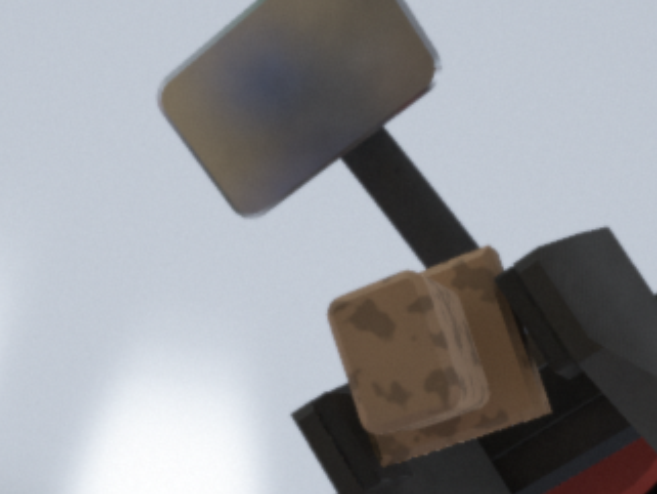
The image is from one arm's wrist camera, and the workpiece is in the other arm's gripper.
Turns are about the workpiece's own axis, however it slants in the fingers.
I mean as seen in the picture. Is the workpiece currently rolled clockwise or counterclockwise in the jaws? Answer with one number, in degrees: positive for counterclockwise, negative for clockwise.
-14
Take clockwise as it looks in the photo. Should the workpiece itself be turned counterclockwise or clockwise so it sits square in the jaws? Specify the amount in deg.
Counterclockwise, 14°
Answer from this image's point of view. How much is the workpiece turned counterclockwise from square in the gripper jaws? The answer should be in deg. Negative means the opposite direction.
-14
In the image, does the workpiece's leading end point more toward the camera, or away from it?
Toward
